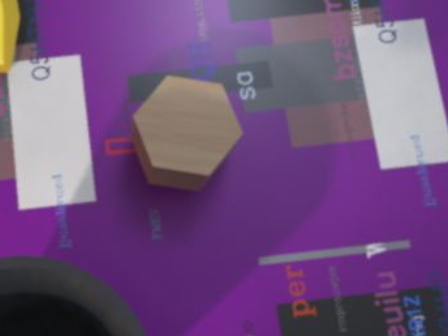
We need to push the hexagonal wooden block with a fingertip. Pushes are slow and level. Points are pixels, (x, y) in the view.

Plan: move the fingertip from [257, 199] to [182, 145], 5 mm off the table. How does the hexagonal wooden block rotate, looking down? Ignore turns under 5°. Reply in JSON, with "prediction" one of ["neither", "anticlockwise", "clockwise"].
{"prediction": "neither"}
